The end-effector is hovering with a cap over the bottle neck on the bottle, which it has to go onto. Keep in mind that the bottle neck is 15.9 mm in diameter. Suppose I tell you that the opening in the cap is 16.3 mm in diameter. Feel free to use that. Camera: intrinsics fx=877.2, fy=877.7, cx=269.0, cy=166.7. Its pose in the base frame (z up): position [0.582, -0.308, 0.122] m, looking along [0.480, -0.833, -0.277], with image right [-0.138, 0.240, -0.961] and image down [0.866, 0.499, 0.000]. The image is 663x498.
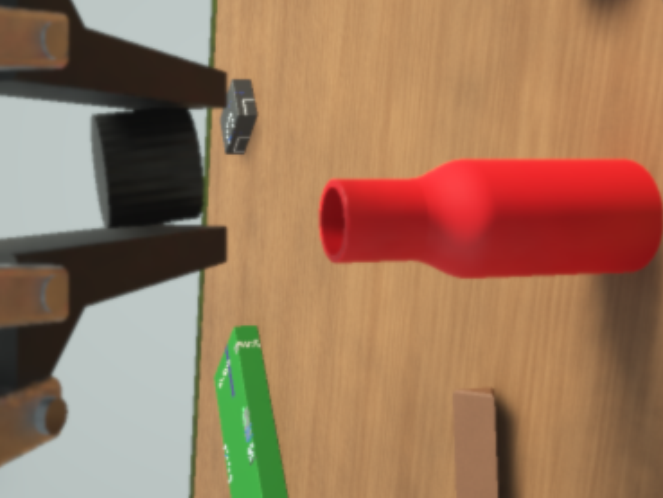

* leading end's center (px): (190, 161)
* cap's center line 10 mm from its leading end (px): (135, 168)
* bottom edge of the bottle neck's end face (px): (332, 263)
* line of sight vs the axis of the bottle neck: 70°
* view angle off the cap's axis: 79°
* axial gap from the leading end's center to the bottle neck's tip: 26.9 mm
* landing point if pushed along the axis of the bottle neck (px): (330, 162)
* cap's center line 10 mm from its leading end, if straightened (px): (134, 161)
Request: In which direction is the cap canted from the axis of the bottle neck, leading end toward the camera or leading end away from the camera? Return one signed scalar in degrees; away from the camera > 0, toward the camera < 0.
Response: 0
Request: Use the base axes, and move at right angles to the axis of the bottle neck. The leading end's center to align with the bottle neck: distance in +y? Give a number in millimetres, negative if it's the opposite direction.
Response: +6.4
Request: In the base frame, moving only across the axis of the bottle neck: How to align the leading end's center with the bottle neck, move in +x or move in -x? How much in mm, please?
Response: +x, 9.1 mm
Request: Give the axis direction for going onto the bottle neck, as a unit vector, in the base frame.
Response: [0.00, 0.00, -1.00]
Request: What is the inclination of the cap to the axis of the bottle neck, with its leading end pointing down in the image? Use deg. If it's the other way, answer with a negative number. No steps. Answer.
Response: -7
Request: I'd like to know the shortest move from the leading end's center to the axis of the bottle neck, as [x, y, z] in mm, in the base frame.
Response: [9.1, 6.4, 0.0]
